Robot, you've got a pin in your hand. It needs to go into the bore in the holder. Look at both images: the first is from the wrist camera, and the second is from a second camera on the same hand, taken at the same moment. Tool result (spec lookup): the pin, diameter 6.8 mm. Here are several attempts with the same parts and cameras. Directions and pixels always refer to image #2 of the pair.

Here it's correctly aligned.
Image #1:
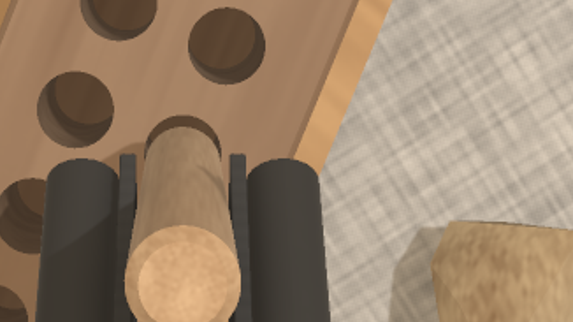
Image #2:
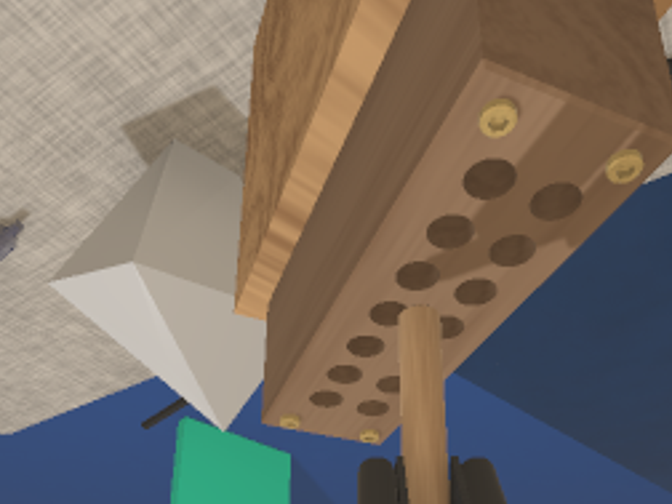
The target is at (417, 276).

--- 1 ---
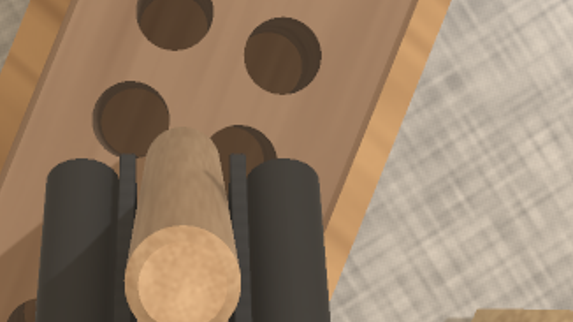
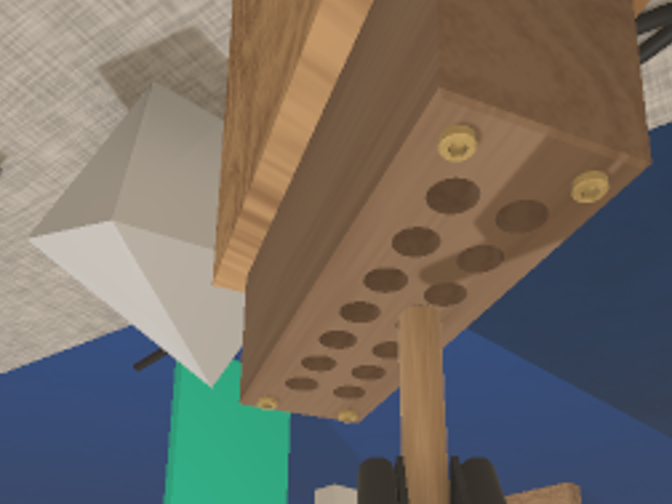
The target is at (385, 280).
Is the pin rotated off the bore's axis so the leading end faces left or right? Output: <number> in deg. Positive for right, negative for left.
-1
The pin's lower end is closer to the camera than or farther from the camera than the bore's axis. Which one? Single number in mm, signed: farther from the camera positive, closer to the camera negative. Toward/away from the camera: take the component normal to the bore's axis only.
0.5
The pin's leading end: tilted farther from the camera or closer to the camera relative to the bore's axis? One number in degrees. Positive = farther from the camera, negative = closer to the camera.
6
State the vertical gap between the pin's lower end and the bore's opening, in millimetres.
6.1
